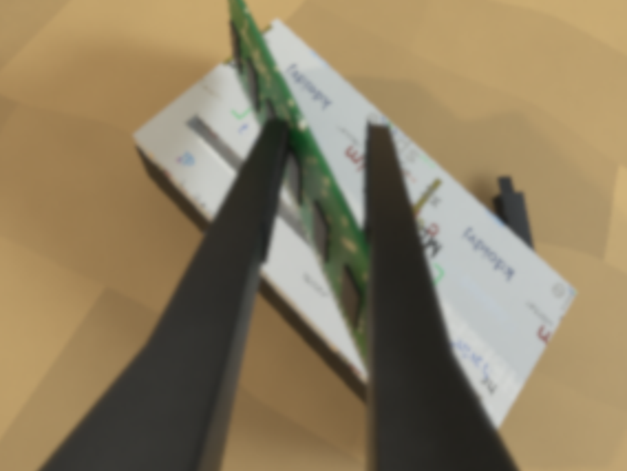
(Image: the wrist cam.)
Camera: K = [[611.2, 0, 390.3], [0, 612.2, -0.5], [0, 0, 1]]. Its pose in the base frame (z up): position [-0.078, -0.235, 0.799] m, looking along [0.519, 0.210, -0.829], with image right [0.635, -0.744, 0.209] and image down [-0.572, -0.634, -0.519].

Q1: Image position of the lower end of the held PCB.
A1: (302, 220)
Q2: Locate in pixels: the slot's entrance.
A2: (324, 252)
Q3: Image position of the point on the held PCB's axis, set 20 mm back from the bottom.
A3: (302, 169)
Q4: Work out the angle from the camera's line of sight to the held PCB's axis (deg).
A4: 30
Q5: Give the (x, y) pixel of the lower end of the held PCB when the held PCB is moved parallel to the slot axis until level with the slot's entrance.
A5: (296, 236)
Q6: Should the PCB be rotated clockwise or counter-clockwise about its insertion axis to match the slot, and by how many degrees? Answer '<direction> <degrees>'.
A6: counter-clockwise 25
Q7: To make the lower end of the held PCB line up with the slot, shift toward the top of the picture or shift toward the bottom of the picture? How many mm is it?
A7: 3 mm down
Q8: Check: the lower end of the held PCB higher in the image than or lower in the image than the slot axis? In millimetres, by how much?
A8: 3 mm higher
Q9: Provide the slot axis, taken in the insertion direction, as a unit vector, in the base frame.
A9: [0.00, 0.00, -1.00]
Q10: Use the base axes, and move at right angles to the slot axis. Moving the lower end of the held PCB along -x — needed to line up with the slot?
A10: no
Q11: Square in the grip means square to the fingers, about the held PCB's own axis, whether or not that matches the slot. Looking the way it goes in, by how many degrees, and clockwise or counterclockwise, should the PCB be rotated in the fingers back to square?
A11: It should be rotated 27° clockwise back to square.
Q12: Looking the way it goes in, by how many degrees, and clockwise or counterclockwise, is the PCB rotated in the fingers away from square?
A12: It's rotated 27° counterclockwise away from square.
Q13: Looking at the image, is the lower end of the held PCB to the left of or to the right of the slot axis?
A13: left
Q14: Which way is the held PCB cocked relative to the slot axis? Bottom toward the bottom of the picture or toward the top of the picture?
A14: down
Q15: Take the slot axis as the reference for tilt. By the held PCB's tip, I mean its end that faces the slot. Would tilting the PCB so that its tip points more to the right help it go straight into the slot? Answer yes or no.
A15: no
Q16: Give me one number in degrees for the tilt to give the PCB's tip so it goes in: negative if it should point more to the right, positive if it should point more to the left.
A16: +6°
